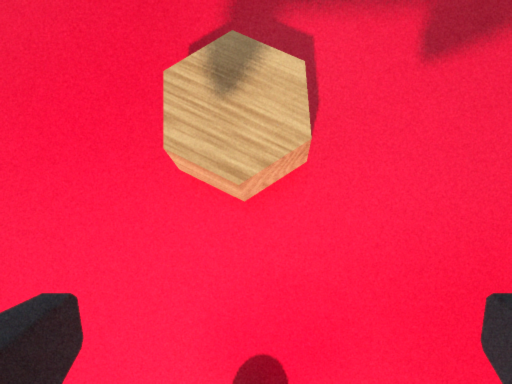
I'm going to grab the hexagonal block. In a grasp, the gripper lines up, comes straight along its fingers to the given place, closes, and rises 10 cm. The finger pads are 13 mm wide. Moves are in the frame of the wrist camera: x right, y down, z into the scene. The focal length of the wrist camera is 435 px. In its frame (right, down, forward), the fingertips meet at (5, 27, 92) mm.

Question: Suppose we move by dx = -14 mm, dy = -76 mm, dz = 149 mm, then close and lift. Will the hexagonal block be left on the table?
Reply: No
